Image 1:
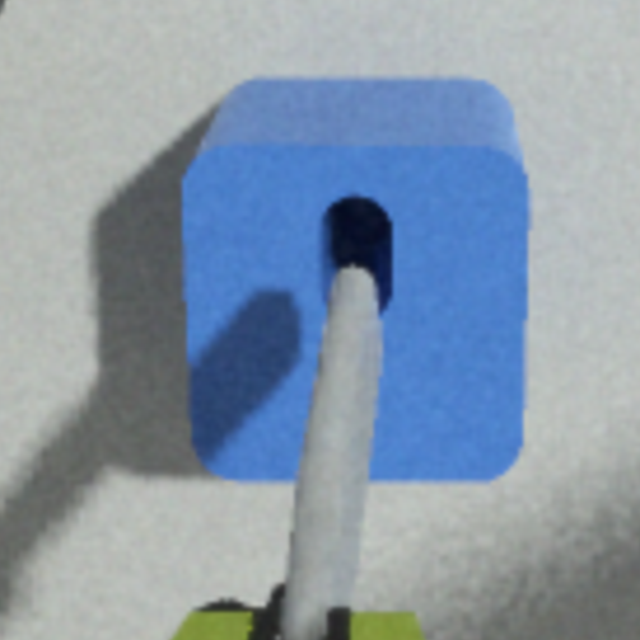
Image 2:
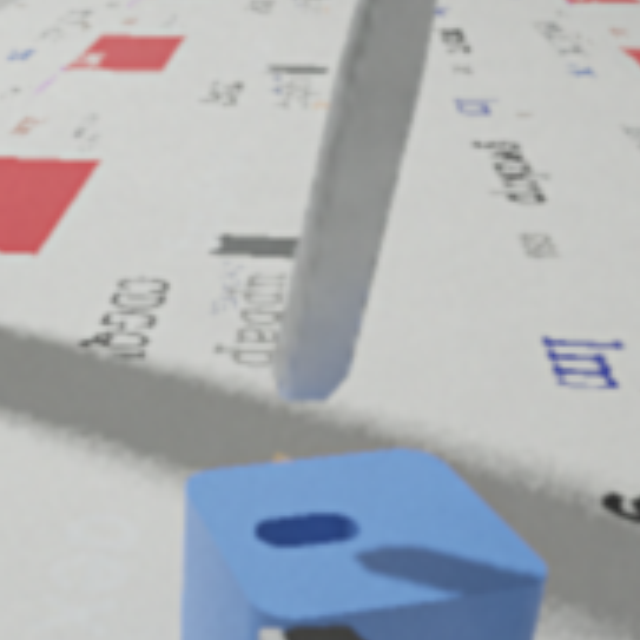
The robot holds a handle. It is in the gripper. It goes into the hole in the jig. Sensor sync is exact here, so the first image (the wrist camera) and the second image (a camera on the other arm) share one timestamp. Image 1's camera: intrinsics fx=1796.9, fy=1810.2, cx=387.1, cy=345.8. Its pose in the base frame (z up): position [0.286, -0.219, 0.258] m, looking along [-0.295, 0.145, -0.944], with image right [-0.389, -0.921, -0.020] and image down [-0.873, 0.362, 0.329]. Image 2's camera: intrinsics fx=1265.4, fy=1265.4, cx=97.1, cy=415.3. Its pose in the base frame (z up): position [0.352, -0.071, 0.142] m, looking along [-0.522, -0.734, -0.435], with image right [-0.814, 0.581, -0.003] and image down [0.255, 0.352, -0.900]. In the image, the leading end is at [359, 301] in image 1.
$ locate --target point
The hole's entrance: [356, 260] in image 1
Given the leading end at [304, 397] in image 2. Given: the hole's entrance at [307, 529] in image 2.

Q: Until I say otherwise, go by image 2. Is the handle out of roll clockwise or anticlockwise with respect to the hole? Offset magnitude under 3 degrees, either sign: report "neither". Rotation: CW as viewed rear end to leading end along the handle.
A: anticlockwise

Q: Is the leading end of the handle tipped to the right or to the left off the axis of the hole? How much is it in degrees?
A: left, 8 degrees

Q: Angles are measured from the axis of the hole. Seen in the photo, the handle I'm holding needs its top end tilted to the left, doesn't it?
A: Yes
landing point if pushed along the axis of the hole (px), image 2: [294, 527]
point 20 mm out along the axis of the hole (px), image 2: [316, 410]
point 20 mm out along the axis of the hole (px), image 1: [349, 310]

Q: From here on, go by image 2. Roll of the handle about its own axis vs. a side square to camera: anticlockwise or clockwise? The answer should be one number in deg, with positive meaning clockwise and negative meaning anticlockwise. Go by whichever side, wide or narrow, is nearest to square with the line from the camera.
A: -32

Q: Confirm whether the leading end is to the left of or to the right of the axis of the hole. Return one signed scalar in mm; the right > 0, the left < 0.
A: -2
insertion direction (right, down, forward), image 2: [0.00, 0.90, 0.43]
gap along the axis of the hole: 22 mm
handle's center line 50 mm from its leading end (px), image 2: [387, 43]
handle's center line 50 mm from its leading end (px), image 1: [323, 549]

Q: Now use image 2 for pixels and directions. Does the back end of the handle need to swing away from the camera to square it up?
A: No
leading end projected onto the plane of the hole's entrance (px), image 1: [365, 247]

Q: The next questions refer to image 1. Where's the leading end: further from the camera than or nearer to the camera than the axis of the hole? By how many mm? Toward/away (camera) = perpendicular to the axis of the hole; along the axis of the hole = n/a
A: nearer, 2 mm
